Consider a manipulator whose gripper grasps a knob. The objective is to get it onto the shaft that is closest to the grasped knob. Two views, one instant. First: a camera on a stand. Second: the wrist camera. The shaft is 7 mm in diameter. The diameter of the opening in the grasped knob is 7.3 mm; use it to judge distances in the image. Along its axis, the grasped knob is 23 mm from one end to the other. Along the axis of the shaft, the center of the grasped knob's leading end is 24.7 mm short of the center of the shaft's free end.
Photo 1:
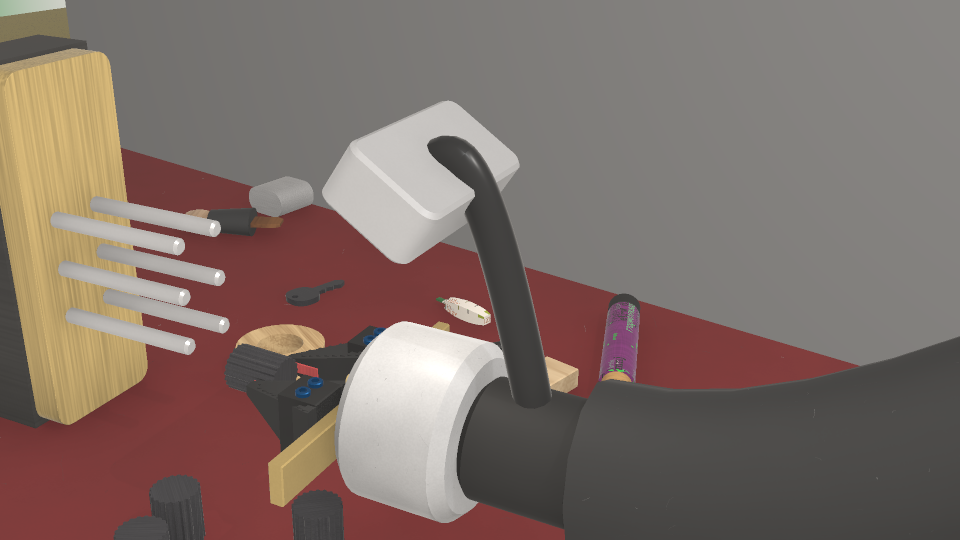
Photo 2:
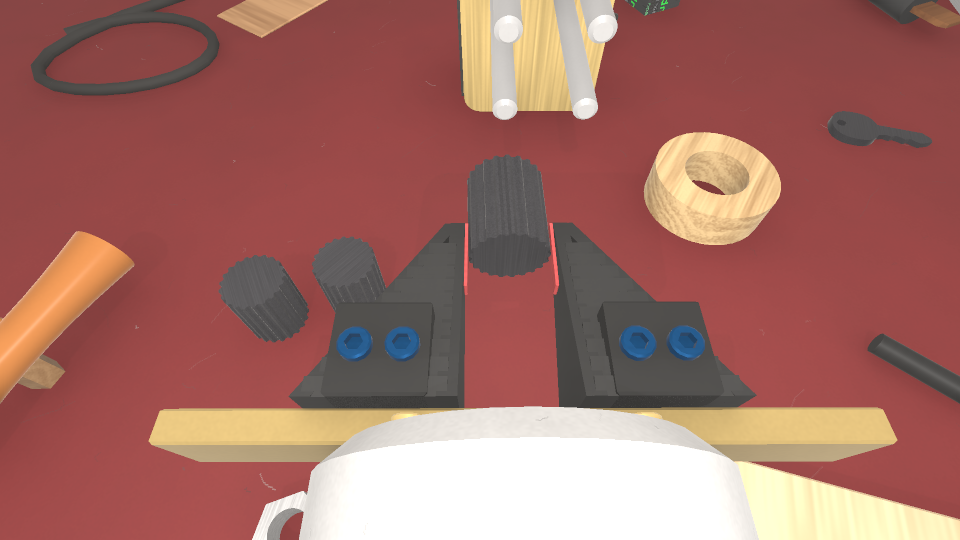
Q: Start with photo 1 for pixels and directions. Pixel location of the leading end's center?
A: [238, 365]
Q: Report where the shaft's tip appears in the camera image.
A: [191, 347]
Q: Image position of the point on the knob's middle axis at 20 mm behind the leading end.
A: [279, 378]
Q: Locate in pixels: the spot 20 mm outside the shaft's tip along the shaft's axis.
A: [229, 357]
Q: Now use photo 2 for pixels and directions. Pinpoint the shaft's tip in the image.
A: [505, 112]
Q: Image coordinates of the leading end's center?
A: [504, 181]
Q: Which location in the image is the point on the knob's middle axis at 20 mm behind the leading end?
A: [509, 246]
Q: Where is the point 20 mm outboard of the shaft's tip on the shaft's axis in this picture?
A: [507, 162]
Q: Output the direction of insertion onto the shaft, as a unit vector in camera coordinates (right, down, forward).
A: [0.00, -0.83, 0.55]
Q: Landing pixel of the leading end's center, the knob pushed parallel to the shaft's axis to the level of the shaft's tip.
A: [501, 118]
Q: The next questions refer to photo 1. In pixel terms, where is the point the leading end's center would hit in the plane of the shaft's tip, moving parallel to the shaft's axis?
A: [190, 352]
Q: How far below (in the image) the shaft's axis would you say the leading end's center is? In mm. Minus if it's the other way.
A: 2.3
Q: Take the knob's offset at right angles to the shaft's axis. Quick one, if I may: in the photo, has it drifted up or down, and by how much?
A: Down, 2.3 mm
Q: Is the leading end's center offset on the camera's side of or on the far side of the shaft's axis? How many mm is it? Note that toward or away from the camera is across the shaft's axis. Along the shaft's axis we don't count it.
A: Far side, 0.5 mm
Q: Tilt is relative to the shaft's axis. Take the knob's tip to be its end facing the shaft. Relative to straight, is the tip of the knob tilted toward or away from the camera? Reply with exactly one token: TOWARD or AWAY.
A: TOWARD
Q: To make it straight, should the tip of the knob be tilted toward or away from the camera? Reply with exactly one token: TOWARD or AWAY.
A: AWAY
